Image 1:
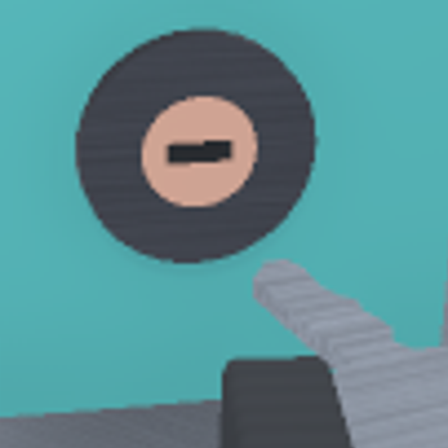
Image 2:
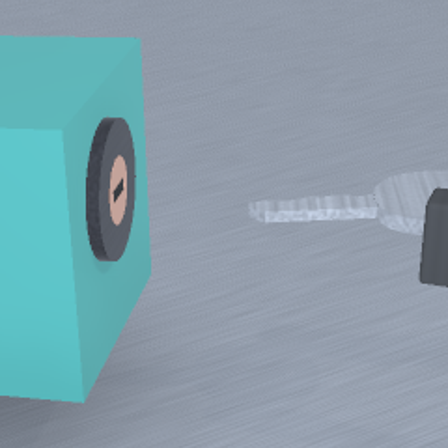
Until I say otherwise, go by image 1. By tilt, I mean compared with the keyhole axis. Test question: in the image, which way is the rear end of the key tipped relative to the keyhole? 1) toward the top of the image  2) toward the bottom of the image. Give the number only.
1
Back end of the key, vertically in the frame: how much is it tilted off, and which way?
2°, up
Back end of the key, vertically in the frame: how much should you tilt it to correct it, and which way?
2°, down
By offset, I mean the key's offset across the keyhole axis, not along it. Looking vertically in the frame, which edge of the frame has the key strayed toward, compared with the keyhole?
The bottom edge
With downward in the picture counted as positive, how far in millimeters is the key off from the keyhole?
+3.6 mm
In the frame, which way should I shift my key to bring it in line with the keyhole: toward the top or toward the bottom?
top
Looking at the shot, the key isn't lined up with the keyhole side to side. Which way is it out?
Right
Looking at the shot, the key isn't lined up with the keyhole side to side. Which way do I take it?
Left
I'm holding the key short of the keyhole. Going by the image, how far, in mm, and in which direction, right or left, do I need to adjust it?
1.9 mm, left
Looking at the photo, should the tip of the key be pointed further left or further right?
It should be pointed further right.
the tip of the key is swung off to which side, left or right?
left
